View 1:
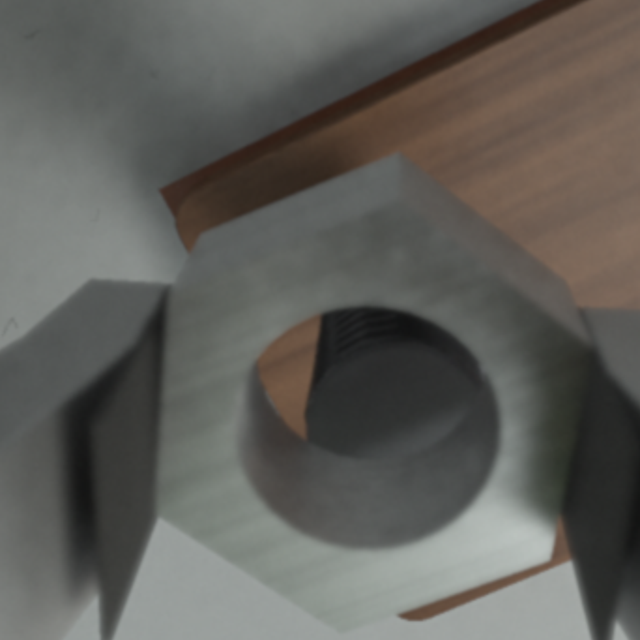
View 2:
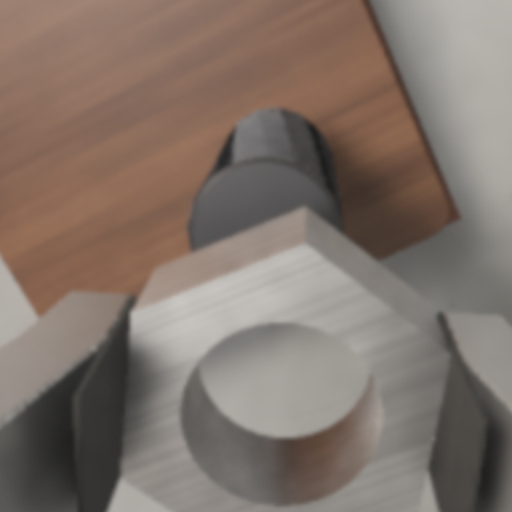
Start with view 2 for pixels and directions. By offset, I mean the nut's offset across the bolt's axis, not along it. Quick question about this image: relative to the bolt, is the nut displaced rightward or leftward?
It's displaced rightward.
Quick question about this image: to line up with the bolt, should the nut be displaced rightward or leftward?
It should be displaced leftward.
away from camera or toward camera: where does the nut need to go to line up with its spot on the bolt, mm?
toward camera, 14.3 mm
